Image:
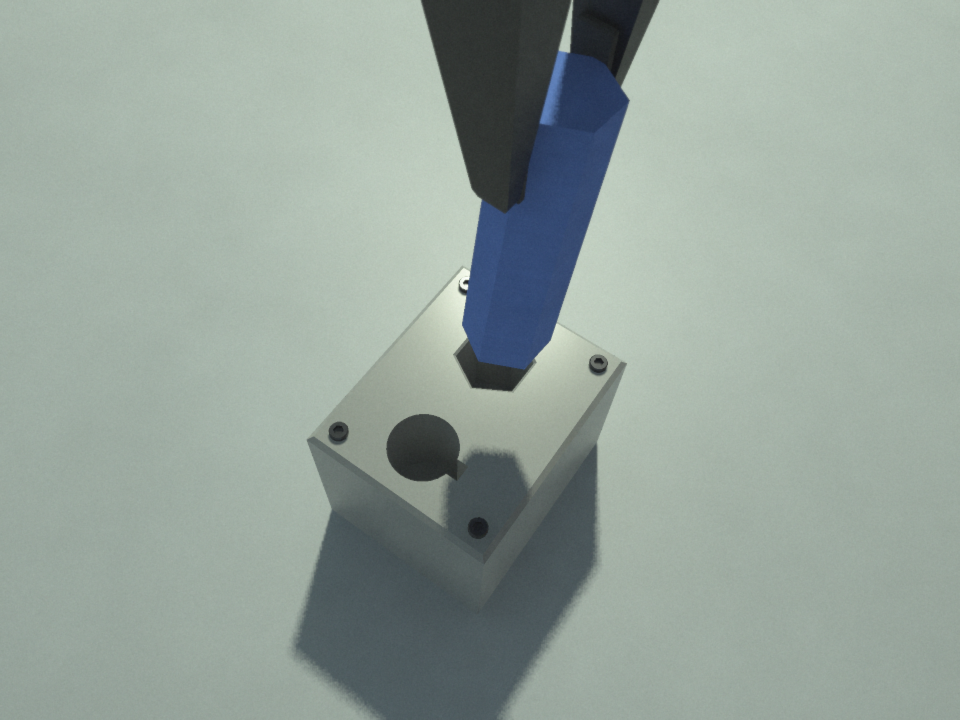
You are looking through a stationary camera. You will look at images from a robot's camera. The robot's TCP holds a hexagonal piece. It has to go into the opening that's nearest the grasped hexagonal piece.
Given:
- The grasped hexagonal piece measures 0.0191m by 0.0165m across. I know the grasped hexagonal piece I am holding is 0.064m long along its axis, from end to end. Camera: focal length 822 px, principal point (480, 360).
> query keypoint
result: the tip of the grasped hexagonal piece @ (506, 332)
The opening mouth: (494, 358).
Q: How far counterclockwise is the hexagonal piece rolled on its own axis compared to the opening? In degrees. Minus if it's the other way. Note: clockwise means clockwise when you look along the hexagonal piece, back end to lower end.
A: -3
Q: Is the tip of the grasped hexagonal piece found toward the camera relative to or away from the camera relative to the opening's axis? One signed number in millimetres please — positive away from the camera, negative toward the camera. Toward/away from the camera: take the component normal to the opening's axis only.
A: -9.8
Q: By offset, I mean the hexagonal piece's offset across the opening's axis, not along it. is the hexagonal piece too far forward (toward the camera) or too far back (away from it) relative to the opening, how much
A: too far forward, 9.8 mm
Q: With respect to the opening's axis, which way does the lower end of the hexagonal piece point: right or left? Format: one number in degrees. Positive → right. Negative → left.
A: -4
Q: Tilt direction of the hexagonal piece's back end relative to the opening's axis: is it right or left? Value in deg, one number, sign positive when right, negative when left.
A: 4
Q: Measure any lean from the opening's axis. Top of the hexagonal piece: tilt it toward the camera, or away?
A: Toward
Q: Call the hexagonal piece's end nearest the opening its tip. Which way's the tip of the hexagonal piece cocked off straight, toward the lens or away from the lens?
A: Toward
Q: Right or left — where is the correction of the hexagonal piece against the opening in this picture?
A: Left
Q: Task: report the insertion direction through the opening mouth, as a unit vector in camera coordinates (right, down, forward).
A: [-0.03, 0.50, 0.87]
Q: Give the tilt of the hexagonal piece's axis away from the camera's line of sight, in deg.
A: 35°
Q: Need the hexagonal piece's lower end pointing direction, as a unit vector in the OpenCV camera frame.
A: [-0.11, 0.53, 0.84]
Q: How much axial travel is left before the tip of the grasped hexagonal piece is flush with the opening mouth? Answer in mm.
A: 28.4 mm
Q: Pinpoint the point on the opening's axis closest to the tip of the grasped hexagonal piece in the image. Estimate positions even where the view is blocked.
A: (501, 293)
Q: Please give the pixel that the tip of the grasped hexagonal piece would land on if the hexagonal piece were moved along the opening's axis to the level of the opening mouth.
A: (499, 394)
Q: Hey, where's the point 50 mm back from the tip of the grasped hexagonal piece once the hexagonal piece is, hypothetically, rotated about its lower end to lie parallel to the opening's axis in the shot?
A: (525, 167)
